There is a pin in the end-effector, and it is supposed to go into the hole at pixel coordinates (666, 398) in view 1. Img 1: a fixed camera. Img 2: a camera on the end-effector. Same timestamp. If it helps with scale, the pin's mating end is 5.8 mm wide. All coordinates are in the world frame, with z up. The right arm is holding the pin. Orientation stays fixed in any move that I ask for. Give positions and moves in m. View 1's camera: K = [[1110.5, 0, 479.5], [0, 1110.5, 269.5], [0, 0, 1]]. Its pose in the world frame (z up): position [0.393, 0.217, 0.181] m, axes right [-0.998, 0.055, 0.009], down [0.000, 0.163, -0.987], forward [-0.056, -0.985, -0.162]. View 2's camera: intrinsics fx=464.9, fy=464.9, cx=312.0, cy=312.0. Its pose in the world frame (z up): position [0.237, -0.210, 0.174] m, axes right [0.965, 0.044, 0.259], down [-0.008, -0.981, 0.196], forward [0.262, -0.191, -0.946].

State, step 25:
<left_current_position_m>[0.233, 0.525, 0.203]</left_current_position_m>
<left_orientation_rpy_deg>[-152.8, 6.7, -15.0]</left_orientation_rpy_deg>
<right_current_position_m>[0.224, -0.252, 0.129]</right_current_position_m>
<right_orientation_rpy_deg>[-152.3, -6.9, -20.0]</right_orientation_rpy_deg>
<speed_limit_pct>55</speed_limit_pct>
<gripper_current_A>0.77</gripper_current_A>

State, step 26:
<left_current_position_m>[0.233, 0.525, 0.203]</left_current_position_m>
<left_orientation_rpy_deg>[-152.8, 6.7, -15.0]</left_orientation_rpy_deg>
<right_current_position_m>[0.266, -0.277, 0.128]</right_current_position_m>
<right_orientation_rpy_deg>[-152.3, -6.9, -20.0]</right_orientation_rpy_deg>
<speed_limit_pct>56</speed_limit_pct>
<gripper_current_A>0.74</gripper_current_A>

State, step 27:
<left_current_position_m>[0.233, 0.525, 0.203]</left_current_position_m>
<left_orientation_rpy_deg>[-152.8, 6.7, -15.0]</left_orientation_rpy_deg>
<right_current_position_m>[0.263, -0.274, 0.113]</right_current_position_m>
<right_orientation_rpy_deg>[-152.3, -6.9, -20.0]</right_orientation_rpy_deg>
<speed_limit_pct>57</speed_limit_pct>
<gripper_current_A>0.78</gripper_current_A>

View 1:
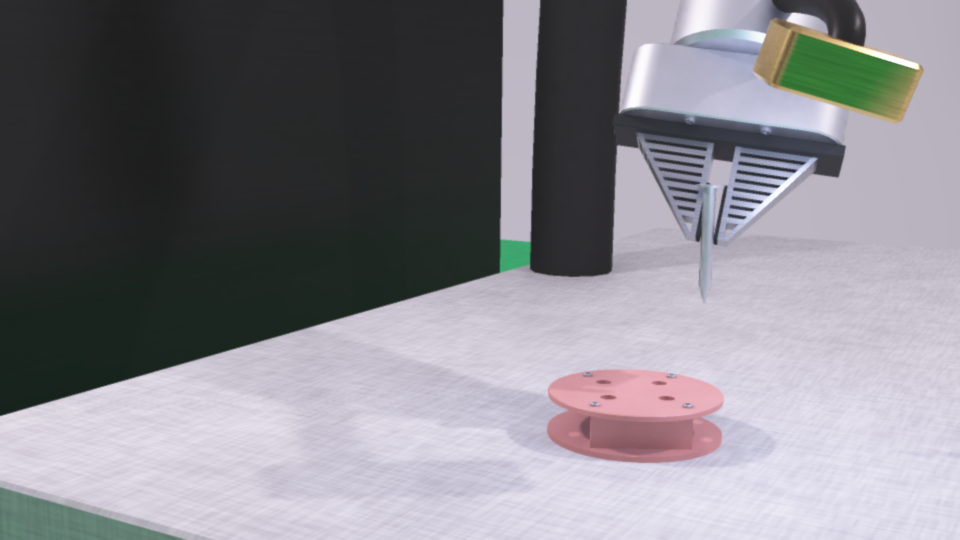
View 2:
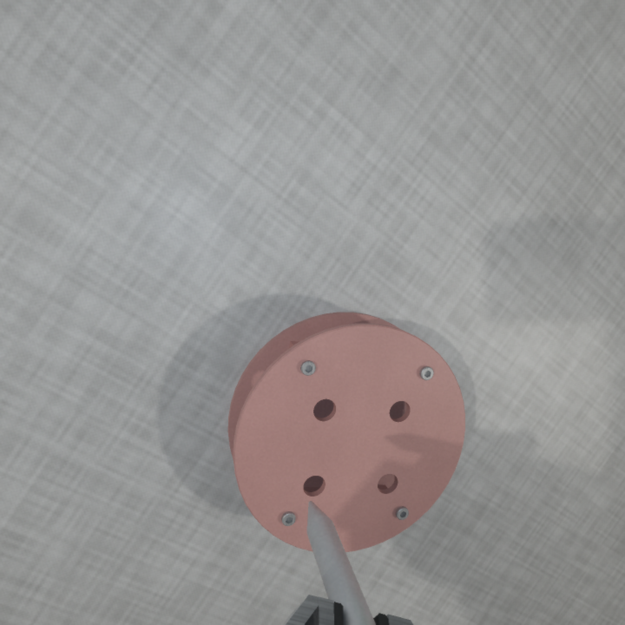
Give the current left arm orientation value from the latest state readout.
[-152.8, 6.7, -15.0]
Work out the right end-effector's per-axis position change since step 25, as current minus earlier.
[0.039, -0.022, -0.016]
